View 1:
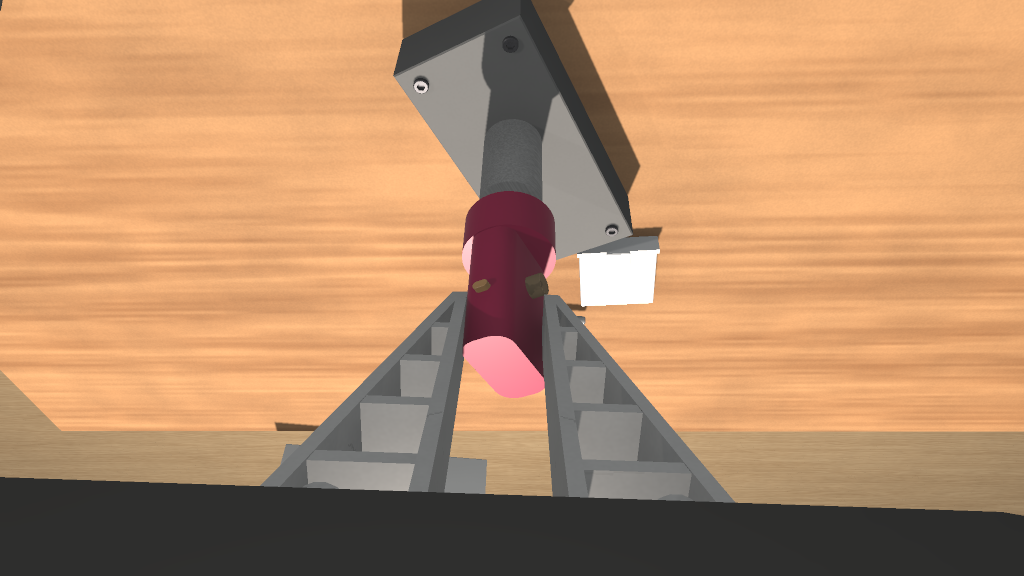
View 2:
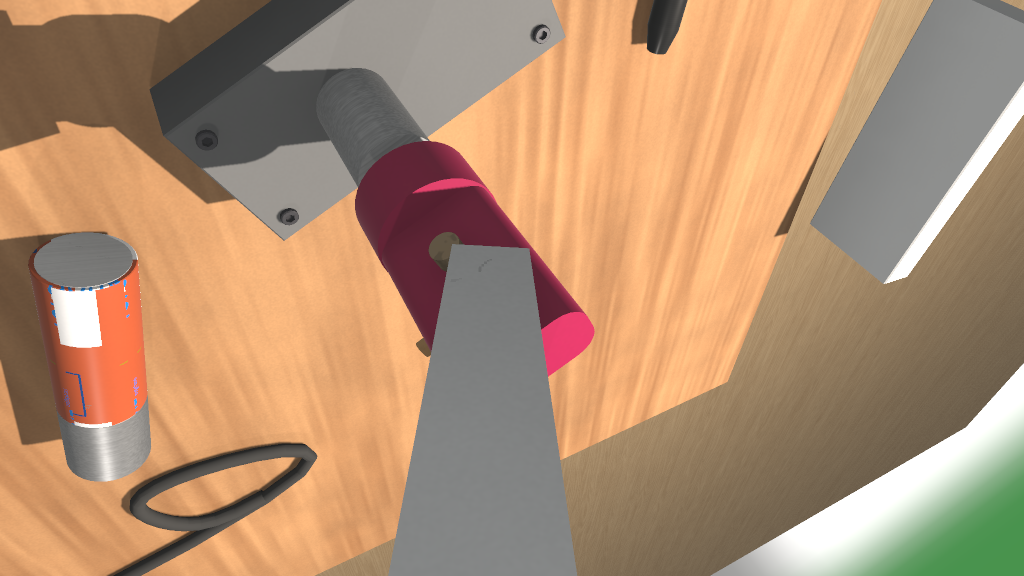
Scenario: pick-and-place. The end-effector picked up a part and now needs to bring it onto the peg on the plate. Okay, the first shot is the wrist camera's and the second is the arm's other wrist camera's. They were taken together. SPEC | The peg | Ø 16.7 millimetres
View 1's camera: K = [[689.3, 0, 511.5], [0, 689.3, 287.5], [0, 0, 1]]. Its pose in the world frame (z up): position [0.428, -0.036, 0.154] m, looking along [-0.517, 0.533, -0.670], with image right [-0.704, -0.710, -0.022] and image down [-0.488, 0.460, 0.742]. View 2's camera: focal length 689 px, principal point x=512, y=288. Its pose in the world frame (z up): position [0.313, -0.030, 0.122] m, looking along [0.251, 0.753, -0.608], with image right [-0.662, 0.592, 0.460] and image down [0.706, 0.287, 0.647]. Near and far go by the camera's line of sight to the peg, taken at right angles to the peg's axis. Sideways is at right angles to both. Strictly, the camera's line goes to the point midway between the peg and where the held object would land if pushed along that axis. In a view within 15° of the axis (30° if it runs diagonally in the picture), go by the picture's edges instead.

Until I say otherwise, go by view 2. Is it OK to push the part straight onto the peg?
Yes. It's lined up and straight, so push it straight on.
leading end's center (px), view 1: x=510, y=224
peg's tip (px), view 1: x=510, y=206
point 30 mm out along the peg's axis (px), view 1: x=507, y=291
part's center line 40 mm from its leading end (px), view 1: x=505, y=350
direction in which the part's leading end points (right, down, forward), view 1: [0.02, -0.74, 0.67]
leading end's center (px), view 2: x=414, y=194
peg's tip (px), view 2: x=400, y=173
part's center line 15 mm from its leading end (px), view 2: x=446, y=243
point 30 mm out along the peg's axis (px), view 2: x=465, y=271
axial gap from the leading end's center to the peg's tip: 7.2 mm
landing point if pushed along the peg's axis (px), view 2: x=400, y=173
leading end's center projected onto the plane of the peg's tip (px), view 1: x=510, y=206
